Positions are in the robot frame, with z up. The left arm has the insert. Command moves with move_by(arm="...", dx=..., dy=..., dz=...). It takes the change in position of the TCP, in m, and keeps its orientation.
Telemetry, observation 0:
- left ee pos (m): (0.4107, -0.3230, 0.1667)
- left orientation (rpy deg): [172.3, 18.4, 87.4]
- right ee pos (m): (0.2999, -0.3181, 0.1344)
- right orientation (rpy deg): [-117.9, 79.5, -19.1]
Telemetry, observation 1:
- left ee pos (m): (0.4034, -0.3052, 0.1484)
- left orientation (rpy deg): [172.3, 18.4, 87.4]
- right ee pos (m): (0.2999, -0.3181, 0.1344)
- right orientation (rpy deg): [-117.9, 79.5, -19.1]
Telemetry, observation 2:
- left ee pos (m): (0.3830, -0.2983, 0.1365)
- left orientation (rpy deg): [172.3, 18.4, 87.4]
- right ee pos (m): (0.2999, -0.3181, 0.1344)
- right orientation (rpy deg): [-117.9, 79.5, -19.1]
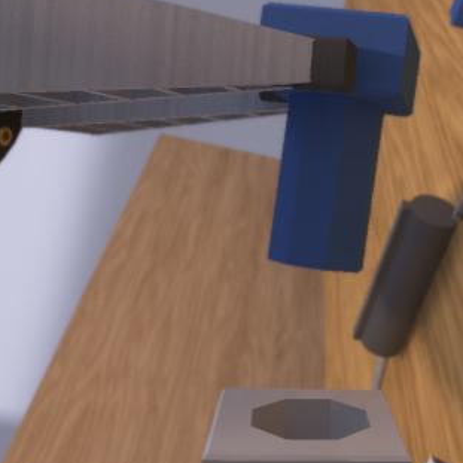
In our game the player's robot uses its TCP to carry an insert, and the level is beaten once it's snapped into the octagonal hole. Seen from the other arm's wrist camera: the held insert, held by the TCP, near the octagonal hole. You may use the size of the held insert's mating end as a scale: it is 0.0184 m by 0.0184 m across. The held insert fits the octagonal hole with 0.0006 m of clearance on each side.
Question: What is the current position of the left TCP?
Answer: (0.3830, -0.2983, 0.1365)
